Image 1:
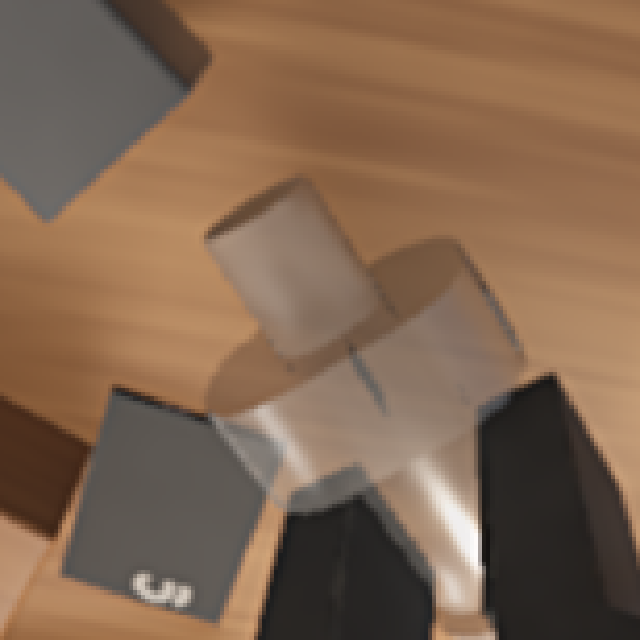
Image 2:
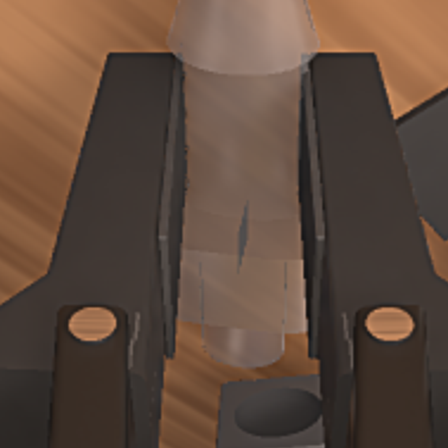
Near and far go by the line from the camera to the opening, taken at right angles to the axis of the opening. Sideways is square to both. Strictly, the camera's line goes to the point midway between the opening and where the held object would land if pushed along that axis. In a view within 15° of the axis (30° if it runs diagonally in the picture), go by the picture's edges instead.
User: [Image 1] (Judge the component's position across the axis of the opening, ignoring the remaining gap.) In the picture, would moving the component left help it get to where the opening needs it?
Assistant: Yes
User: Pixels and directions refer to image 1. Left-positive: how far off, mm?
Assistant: -4.1 mm
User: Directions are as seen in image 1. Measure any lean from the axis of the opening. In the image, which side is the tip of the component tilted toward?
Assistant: Right
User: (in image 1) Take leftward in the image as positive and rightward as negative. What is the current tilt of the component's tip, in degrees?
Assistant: -10°
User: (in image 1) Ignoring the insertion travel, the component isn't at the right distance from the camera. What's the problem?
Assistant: It's too far from the camera.
